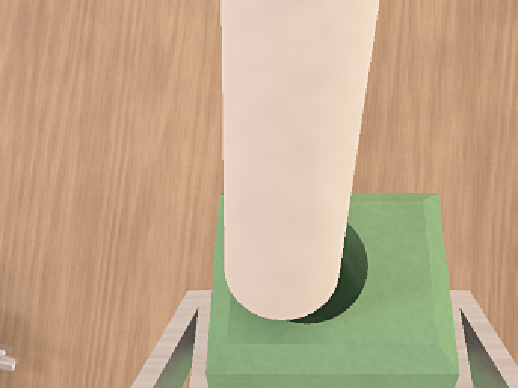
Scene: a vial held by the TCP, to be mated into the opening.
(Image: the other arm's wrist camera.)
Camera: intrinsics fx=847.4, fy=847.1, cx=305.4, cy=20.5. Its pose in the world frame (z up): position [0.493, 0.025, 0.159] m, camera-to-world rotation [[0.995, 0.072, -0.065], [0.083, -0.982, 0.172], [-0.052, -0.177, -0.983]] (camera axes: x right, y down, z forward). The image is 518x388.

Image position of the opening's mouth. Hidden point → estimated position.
[307, 263]
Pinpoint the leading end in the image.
[281, 272]
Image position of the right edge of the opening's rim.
[368, 261]
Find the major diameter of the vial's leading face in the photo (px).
102 px
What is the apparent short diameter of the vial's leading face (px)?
90 px
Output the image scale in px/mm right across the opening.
8.6
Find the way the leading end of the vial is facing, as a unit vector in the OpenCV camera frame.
[-0.06, 0.76, 0.65]
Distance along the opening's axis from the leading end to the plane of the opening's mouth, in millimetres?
1.6 mm
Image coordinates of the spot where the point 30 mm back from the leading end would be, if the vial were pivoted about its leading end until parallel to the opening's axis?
[274, 117]
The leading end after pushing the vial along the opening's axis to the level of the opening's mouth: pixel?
[281, 278]
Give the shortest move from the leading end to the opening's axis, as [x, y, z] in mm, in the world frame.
[2.7, 1.8, -1.1]
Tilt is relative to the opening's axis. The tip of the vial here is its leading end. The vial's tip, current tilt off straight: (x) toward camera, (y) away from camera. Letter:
x
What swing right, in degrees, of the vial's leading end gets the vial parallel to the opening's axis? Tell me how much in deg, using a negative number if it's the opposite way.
3
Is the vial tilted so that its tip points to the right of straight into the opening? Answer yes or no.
no
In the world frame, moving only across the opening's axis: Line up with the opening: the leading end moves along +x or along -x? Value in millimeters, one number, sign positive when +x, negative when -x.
2.7
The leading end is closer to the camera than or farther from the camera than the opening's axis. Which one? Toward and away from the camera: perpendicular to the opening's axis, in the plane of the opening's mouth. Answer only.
Closer
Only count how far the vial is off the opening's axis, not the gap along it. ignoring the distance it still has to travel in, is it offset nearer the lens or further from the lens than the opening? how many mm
nearer the lens, 1.7 mm
